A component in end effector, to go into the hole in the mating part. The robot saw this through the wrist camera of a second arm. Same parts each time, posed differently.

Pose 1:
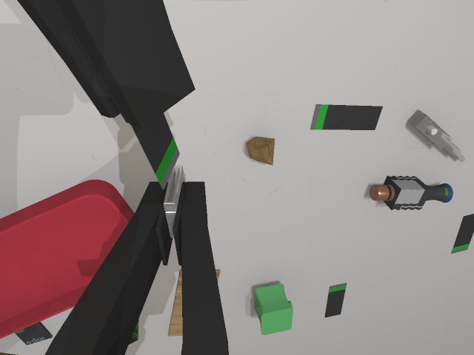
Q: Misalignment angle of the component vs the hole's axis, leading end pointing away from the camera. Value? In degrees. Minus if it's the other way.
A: +4
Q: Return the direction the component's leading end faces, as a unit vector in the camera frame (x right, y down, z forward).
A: [0.15, 0.65, 0.74]

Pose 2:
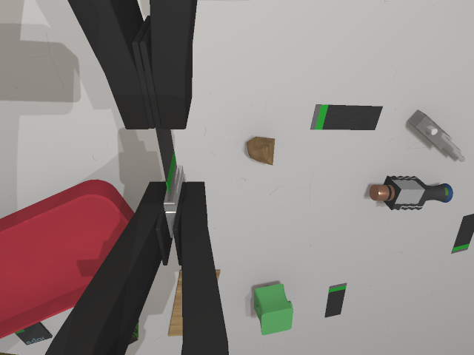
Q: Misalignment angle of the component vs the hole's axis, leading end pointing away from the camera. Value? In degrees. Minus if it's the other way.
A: 0
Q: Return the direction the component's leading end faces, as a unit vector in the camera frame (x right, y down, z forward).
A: [0.00, 0.73, 0.68]

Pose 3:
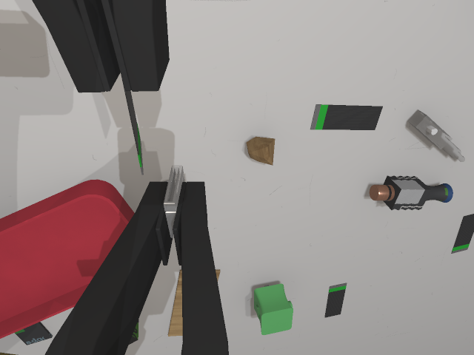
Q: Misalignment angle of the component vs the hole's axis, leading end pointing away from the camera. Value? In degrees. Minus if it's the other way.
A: +1
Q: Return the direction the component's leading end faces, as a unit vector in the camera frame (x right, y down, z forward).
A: [-0.04, 0.72, 0.69]

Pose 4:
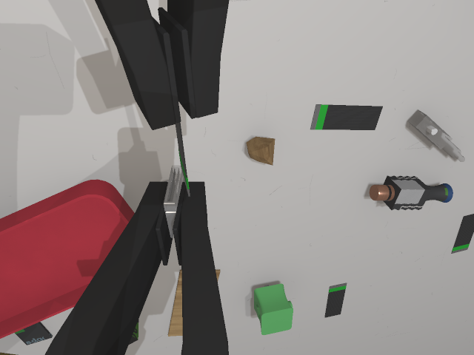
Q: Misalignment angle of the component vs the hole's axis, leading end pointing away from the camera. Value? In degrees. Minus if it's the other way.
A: -3
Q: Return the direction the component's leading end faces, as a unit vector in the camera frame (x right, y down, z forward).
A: [0.00, 0.77, 0.64]

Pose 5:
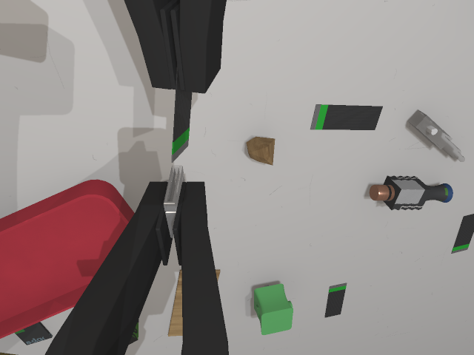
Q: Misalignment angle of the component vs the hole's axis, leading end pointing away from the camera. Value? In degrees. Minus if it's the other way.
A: -12
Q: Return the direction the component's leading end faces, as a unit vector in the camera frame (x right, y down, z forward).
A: [-0.14, 0.87, 0.48]

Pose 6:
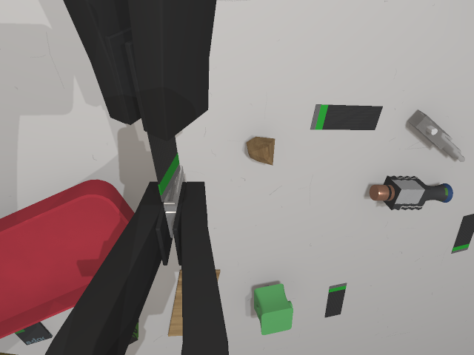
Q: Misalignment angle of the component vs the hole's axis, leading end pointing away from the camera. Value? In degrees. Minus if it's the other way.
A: 0
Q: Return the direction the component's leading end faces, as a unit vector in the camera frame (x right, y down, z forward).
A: [0.00, 0.73, 0.68]
